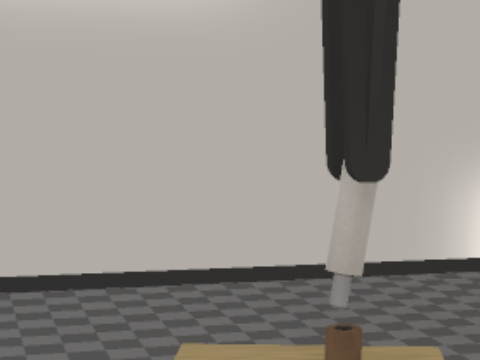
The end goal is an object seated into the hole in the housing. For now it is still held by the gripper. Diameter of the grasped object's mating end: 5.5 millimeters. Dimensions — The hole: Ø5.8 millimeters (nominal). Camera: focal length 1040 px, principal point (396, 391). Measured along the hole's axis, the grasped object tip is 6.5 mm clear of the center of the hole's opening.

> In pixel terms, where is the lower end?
(337, 307)
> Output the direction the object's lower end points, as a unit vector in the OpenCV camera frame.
[-0.18, 0.97, 0.17]
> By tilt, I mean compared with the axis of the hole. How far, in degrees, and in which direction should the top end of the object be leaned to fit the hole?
9° to the left
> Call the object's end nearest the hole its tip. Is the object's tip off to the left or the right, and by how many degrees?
The left, 9°
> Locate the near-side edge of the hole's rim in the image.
(343, 330)
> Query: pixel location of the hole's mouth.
(343, 328)
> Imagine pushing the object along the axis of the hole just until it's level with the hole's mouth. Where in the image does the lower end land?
(337, 328)
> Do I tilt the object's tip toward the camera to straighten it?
No.
